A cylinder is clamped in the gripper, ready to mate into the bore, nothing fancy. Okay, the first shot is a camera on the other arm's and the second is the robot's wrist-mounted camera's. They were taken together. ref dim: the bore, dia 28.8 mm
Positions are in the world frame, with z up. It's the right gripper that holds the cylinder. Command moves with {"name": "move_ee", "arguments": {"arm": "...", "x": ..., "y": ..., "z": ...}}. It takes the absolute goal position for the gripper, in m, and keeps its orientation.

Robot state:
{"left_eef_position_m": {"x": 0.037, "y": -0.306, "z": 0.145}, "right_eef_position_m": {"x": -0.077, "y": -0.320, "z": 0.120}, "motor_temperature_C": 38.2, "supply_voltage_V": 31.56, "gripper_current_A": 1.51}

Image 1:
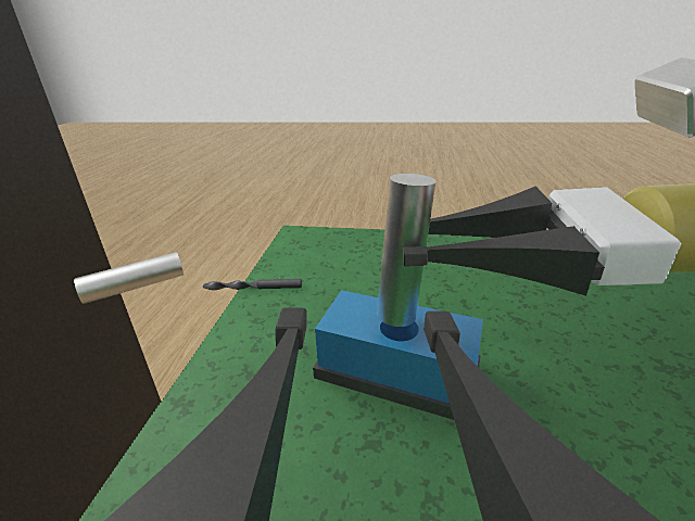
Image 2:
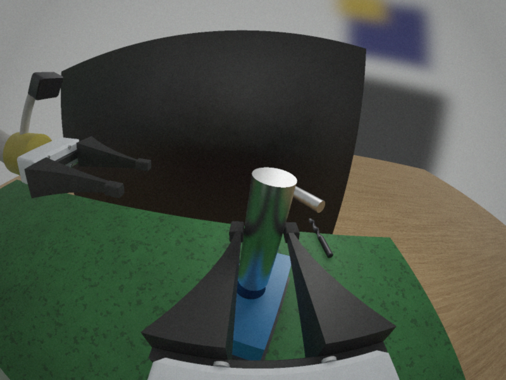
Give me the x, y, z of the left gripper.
{"x": 0.037, "y": -0.306, "z": 0.145}
